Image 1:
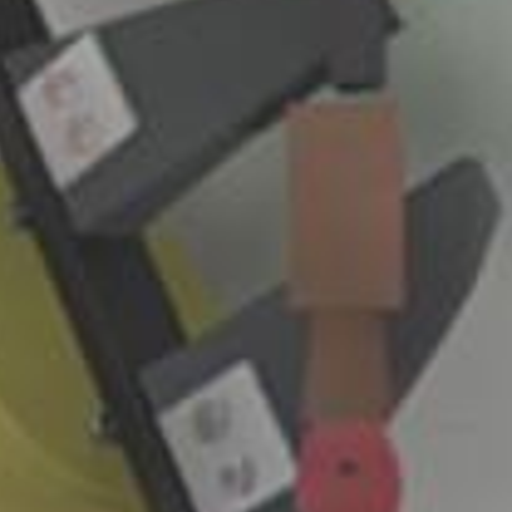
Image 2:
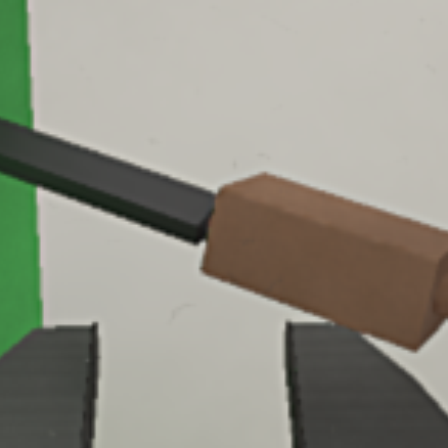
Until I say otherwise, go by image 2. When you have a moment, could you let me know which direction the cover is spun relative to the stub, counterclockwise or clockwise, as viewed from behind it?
Clockwise
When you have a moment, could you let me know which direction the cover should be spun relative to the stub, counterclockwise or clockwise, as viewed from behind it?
Counterclockwise
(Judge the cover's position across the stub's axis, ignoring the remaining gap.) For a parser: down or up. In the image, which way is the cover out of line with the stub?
up
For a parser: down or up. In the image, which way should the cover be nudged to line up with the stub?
down
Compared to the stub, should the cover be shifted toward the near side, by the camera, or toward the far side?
Toward the far side, 1.8 mm.
